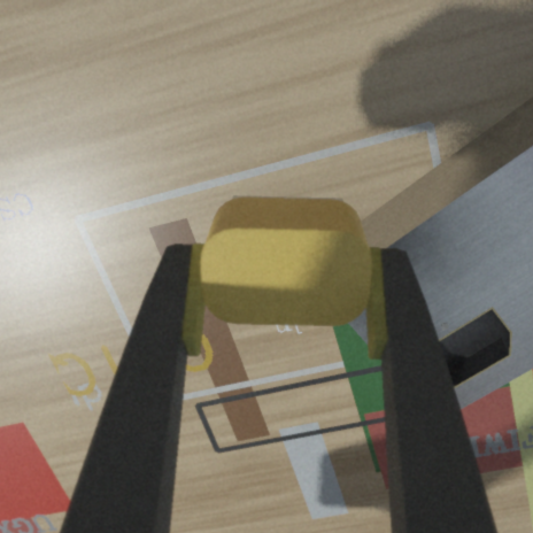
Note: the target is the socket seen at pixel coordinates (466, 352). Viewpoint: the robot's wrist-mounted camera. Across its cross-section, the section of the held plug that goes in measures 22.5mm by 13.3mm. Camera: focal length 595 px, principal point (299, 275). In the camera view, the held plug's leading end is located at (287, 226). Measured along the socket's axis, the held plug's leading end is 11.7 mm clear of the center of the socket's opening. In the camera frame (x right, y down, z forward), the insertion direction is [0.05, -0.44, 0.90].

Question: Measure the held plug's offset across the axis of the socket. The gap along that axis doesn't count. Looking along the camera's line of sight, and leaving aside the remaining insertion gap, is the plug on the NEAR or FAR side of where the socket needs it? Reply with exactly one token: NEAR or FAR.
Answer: NEAR
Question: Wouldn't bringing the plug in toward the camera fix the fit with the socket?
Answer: No
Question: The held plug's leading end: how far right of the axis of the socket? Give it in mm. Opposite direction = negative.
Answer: -35.5
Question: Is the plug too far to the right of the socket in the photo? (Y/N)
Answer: N
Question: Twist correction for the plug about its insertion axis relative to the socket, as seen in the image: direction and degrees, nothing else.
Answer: counterclockwise 41°
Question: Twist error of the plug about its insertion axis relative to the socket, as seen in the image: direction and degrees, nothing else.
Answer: clockwise 41°
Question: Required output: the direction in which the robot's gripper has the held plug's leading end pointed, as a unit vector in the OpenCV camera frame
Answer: [-0.01, -0.43, 0.90]
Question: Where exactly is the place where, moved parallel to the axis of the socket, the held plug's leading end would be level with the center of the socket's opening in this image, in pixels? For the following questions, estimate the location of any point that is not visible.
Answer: (290, 208)
